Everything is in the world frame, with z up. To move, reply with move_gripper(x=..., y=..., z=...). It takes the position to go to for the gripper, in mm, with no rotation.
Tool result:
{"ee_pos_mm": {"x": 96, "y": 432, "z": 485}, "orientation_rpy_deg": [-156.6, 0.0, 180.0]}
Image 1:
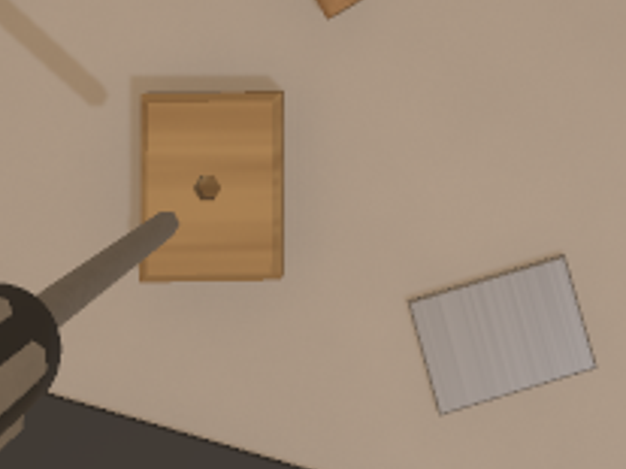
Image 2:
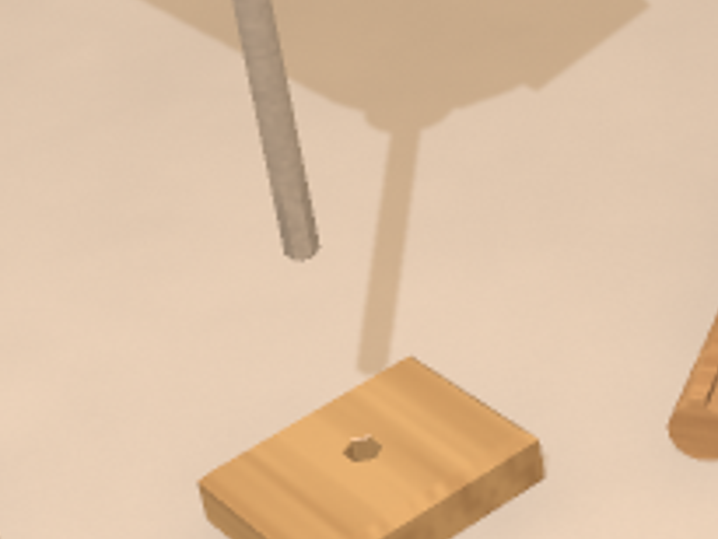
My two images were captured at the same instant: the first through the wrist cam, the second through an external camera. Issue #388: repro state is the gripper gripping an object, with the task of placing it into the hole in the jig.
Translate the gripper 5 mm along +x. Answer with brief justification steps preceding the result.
Now at {"x": 96, "y": 432, "z": 485}
Move by {"x": 5, "y": 0, "z": 0}
x: 96 + 5 = 101
y: 432 + 0 = 432
z: 485 + 0 = 485
Answer: move_gripper(x=101, y=432, z=485)
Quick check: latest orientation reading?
[-156.6, 0.0, 180.0]
